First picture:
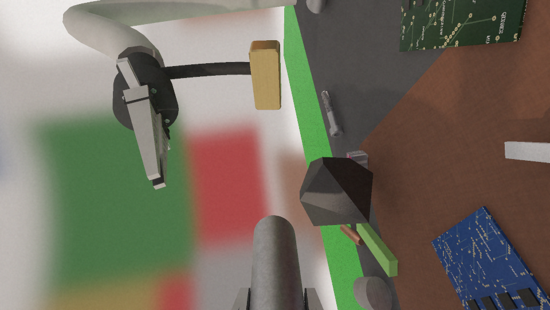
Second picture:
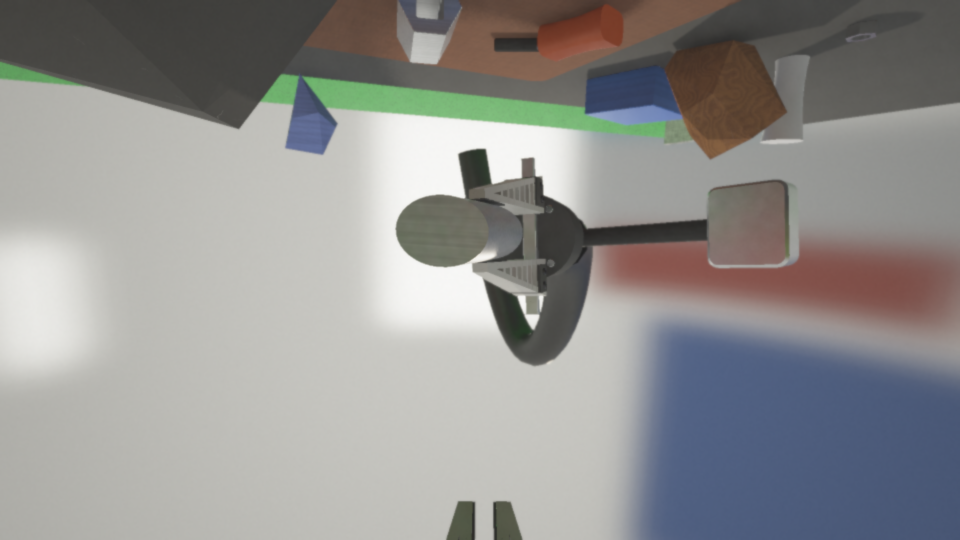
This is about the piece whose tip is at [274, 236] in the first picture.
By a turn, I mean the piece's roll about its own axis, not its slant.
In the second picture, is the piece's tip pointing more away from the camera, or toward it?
Toward
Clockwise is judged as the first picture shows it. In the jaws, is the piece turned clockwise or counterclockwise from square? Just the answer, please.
Counterclockwise
